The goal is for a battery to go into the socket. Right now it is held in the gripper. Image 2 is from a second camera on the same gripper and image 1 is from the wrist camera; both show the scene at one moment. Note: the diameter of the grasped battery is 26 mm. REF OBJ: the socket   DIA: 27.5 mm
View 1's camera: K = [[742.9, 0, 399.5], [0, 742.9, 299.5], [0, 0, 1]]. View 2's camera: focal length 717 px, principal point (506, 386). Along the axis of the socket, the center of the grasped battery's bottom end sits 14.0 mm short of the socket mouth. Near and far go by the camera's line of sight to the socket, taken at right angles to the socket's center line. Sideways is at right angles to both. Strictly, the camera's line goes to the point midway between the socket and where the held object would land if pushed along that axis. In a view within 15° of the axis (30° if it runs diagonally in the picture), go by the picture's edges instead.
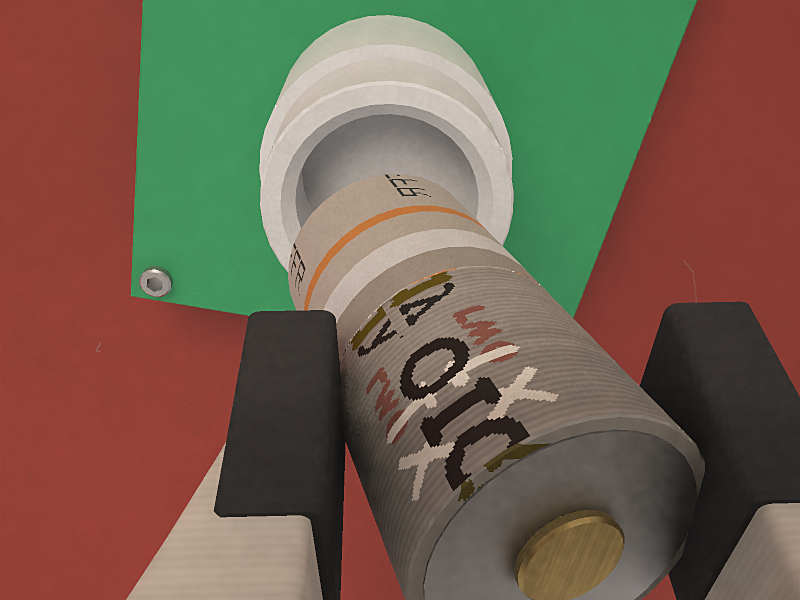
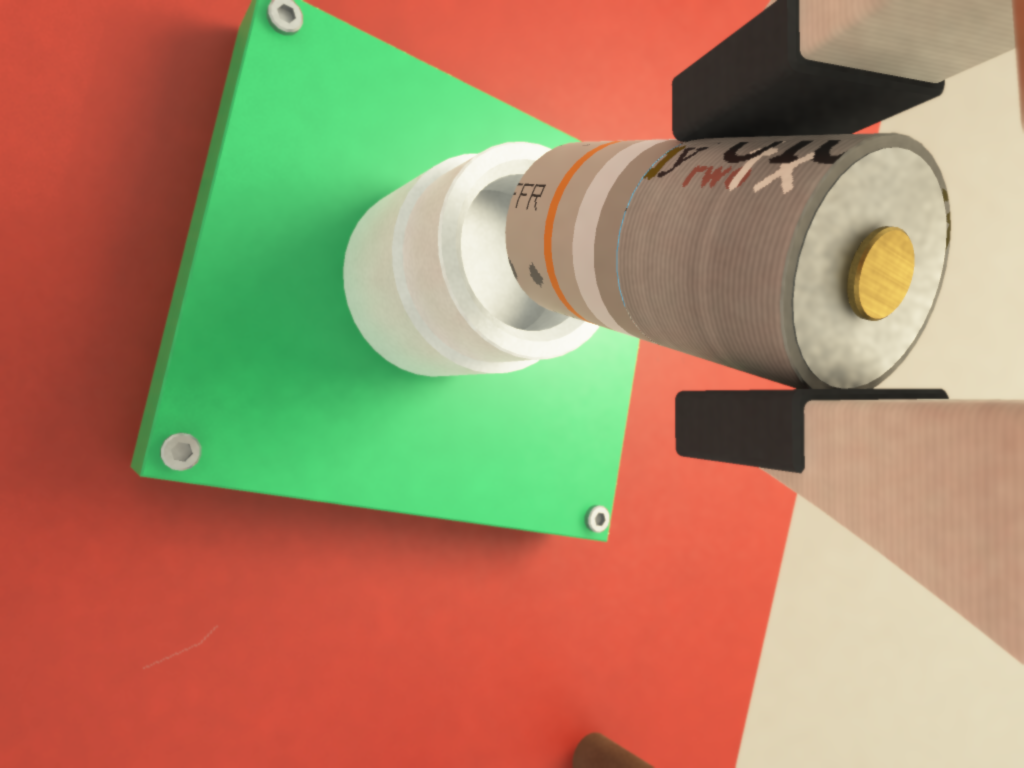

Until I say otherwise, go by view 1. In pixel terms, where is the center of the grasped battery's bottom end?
(384, 265)
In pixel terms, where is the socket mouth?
(387, 209)
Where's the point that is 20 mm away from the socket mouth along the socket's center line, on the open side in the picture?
(389, 273)
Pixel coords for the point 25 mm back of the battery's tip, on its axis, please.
(451, 371)
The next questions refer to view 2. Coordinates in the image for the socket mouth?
(536, 250)
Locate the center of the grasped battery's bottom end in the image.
(576, 230)
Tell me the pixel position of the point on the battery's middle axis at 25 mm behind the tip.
(691, 246)
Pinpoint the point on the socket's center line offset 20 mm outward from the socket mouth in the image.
(611, 227)
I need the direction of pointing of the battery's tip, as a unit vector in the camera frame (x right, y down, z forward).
[-0.50, -0.26, 0.82]
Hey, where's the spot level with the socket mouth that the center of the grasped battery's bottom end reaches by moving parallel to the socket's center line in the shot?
(526, 246)
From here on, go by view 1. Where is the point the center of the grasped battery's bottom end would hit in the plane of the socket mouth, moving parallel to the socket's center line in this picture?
(383, 222)
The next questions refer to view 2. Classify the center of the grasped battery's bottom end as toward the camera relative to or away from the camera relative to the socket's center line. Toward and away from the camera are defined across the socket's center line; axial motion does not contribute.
toward
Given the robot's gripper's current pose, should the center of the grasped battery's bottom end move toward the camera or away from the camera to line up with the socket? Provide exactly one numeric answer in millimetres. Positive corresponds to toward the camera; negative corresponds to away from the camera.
-1.7
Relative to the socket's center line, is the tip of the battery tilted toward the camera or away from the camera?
away
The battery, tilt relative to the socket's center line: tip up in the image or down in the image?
up
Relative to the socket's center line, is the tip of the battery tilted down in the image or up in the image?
up
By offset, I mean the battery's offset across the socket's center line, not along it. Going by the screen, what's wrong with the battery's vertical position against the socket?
It's high
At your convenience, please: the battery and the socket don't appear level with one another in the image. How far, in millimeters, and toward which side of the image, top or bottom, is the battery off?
Toward the top, 1.2 mm
